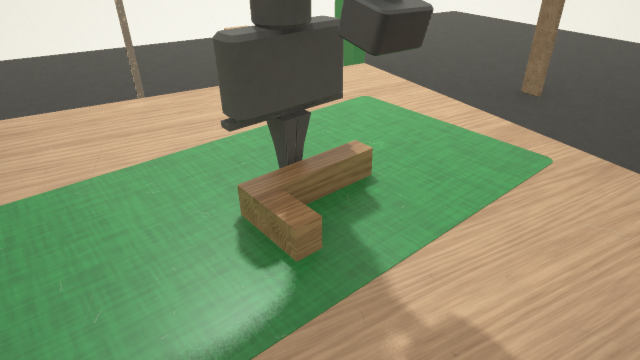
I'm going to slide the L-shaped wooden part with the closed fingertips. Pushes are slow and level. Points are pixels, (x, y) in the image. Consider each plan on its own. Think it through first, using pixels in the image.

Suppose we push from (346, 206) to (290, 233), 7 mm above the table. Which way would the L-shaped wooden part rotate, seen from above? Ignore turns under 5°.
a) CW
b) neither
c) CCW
Center of mass: (304, 190)
Looking along the push, its line passes 31 mm left of the center of mass.
Pushing on the left turns it clockwise.
Answer: a

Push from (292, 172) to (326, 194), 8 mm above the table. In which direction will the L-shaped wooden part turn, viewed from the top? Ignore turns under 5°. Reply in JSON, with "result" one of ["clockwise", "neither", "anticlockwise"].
Center of mass: (304, 190)
Looking along the push, its line passes 15 mm left of the center of mass.
Pushing on the left turns it clockwise.
Answer: {"result": "clockwise"}
